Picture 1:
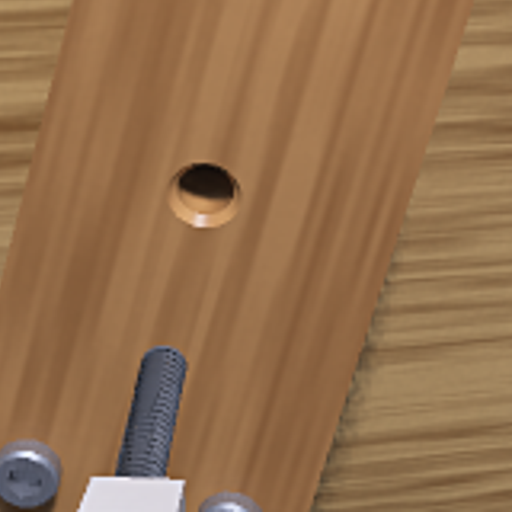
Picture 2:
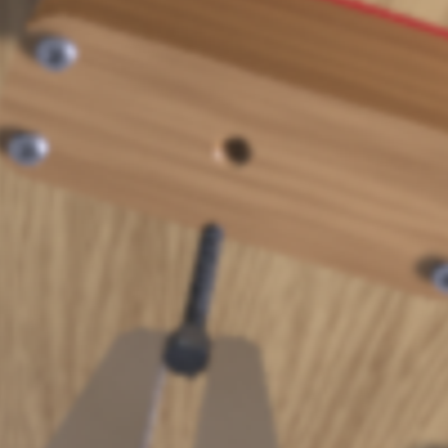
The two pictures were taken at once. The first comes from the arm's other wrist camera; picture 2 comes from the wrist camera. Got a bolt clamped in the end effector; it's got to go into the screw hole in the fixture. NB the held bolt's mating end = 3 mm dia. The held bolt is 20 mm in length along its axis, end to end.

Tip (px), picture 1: (164, 363)
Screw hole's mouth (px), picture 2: (233, 151)
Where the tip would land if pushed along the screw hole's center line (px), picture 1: (199, 204)
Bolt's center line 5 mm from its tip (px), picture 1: (152, 418)
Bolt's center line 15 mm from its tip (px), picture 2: (193, 324)
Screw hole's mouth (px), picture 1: (204, 195)

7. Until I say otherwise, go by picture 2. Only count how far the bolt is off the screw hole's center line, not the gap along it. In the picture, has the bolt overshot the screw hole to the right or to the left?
It has overshot to the left.

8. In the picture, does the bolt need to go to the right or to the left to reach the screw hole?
It needs to go to the right.
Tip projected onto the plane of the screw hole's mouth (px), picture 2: (228, 148)
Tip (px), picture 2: (212, 231)
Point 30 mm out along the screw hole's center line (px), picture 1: (136, 503)
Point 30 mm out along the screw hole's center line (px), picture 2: (204, 314)
